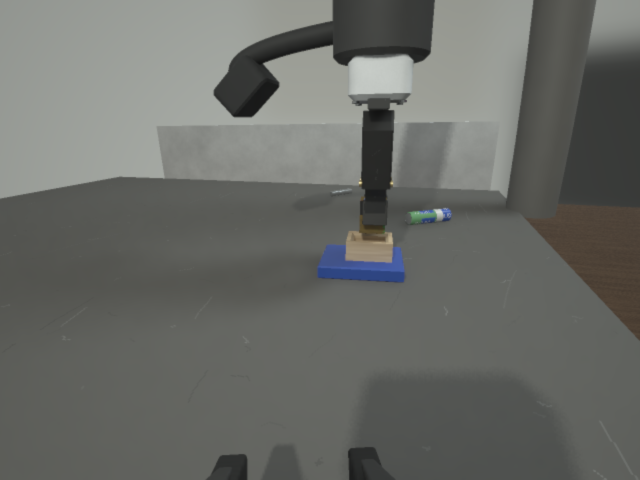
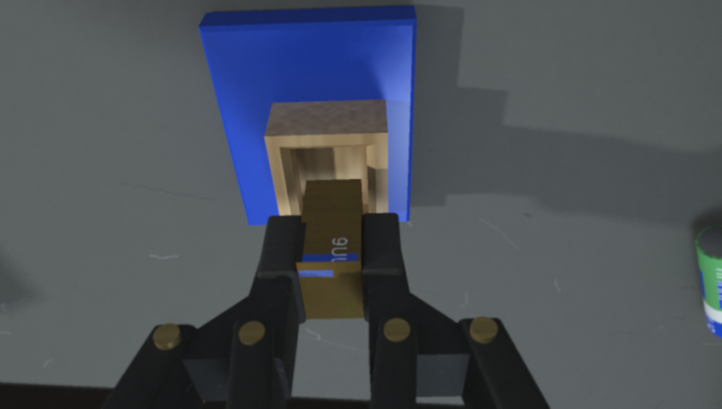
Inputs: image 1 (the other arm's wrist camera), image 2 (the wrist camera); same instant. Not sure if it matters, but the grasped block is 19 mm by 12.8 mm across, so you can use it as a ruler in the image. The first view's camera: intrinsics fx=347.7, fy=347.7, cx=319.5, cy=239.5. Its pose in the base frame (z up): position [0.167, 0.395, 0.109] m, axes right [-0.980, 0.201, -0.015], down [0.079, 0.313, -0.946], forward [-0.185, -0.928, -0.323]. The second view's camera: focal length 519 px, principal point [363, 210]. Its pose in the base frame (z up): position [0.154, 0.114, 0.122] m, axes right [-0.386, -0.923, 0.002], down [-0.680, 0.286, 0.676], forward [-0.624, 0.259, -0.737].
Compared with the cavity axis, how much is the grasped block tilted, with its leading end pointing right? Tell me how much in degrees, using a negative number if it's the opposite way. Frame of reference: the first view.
-1

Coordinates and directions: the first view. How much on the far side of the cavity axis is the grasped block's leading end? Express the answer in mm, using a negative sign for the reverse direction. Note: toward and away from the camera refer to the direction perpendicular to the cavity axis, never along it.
1.3

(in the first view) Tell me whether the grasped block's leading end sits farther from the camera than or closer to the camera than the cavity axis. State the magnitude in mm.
1.3 mm farther

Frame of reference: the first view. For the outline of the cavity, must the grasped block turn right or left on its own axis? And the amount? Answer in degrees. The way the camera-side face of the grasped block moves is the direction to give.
0°

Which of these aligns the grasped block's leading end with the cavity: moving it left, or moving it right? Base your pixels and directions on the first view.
Left
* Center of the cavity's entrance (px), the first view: [369, 237]
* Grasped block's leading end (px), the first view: [372, 231]
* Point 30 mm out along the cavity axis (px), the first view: [370, 198]
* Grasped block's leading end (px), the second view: [336, 209]
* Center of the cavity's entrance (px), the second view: [331, 192]
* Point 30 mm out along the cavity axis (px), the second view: [325, 287]
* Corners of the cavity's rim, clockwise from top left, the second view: [288, 153], [366, 151], [369, 226], [300, 228]
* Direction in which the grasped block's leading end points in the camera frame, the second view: [0.00, -0.68, 0.73]
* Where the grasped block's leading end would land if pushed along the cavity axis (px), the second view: [337, 197]
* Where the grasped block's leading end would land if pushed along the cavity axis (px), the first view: [371, 236]
